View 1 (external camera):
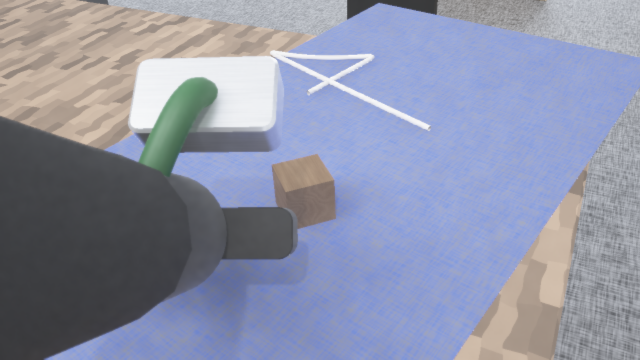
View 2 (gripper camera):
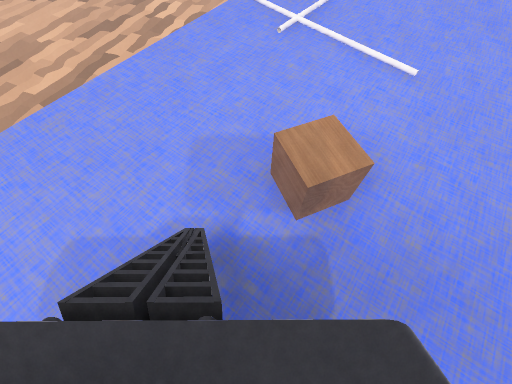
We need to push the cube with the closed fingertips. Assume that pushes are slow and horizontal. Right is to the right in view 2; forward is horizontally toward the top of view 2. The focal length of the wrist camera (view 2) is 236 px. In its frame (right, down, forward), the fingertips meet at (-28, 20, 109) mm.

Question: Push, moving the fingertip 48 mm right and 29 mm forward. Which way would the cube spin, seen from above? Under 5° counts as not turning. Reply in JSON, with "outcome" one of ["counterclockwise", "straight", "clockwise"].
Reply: {"outcome": "straight"}

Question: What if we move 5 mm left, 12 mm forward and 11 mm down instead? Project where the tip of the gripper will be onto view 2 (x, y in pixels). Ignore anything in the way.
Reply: (193, 221)

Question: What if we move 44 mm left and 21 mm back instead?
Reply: (81, 284)
